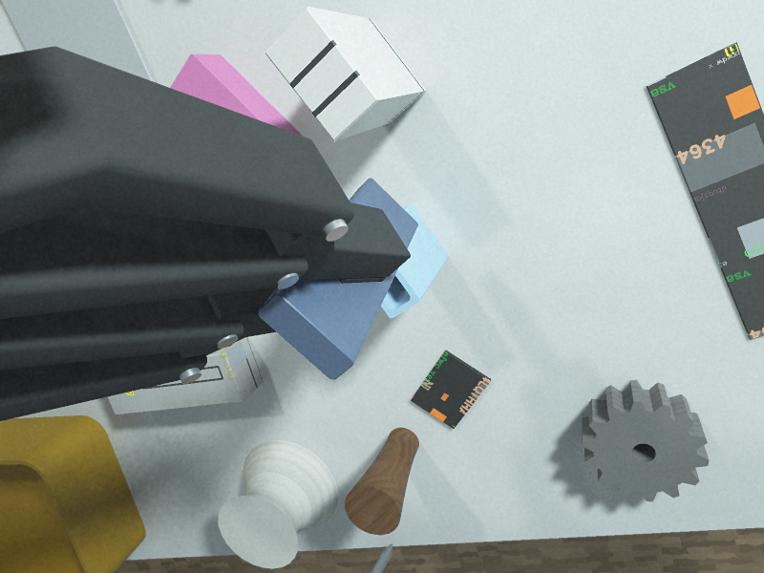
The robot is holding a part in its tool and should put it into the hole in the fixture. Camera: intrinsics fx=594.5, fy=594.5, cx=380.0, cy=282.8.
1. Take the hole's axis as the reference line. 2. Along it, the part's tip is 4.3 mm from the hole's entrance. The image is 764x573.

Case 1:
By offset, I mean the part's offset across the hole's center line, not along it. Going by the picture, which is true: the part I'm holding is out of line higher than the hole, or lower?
higher

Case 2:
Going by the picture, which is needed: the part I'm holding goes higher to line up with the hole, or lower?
lower

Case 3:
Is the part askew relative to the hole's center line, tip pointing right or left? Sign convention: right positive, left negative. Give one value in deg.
-4

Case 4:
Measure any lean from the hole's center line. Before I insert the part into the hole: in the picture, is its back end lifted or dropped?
Dropped

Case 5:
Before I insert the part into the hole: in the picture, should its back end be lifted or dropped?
Lifted

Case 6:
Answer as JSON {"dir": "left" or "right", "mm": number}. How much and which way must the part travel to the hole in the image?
{"dir": "left", "mm": 2.9}

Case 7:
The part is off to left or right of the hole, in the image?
Right

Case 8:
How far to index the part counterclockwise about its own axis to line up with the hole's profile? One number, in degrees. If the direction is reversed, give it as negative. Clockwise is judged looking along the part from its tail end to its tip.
-8

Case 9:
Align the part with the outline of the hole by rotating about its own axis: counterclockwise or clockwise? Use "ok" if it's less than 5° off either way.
clockwise

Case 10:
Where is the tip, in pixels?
(387, 208)

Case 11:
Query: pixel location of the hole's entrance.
(382, 278)

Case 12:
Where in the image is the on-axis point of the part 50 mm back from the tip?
(343, 277)

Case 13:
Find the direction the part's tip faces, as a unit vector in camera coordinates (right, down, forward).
[0.23, -0.46, 0.86]

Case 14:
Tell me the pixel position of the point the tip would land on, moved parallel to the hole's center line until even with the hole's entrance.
(390, 205)

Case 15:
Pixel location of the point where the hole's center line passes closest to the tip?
(378, 282)
